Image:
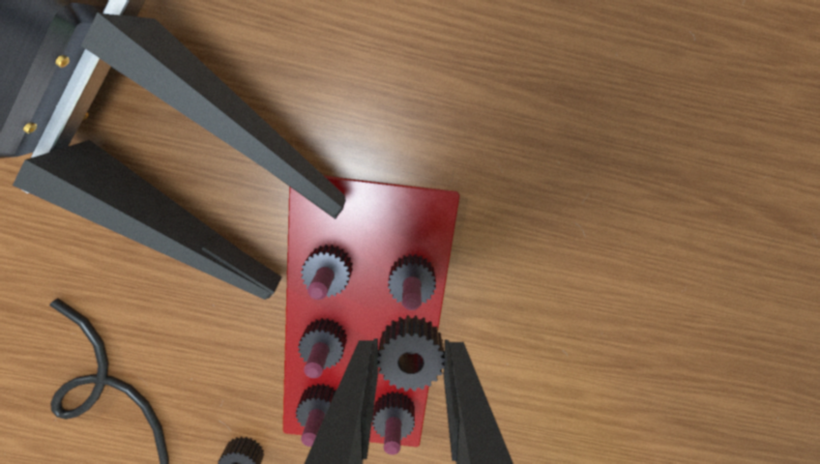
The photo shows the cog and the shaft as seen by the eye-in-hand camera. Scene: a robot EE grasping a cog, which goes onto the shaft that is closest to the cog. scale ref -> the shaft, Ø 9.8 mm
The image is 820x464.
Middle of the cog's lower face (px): [411, 342]
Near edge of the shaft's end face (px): [411, 298]
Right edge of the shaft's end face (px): [417, 303]
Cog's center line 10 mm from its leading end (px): [411, 357]
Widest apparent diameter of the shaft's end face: 12 px
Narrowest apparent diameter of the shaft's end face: 10 px
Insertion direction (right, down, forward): [0.01, -0.32, 0.95]
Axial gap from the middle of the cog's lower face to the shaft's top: 34.2 mm
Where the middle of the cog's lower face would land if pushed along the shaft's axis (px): [411, 303]
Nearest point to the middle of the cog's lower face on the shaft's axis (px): [411, 343]
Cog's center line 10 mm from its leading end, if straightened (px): [411, 357]

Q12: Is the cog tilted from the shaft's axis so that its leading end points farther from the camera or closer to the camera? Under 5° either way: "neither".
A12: neither
